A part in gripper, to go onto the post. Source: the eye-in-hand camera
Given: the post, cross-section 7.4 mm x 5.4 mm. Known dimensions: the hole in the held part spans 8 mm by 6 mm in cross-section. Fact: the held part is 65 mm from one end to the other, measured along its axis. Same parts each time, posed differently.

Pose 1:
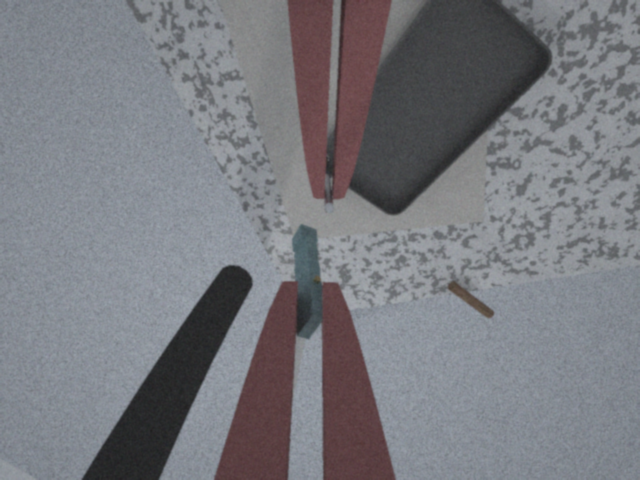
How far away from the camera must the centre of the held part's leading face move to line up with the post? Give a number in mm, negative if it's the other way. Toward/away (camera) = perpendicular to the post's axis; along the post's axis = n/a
-2
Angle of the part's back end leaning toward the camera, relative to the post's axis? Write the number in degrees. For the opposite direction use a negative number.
0
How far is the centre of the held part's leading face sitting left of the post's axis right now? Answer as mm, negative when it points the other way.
15
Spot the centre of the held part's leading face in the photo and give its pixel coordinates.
(304,234)
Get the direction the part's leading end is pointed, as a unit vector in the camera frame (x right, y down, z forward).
[-0.06, -0.61, 0.79]

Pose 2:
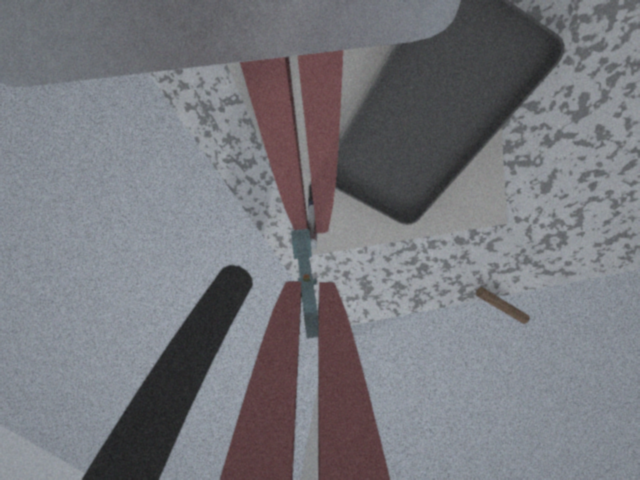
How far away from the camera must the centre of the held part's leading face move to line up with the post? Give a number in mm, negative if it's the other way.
6
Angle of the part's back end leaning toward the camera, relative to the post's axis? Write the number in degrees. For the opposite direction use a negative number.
3
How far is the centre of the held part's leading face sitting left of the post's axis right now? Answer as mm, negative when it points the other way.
7
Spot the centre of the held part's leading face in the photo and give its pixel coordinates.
(300,238)
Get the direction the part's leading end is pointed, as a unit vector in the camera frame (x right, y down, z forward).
[-0.10, -0.56, 0.82]
